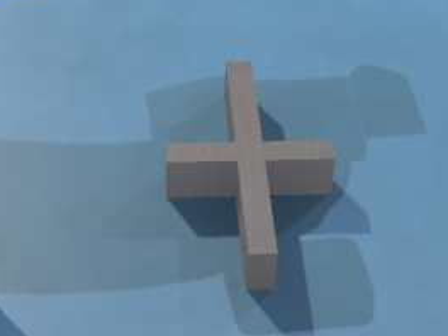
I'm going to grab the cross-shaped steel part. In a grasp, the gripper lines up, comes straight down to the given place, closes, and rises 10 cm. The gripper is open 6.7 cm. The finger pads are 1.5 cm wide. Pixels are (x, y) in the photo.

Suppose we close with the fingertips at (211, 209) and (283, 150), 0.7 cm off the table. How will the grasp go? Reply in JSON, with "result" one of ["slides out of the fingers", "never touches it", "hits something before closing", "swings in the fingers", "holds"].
{"result": "holds"}
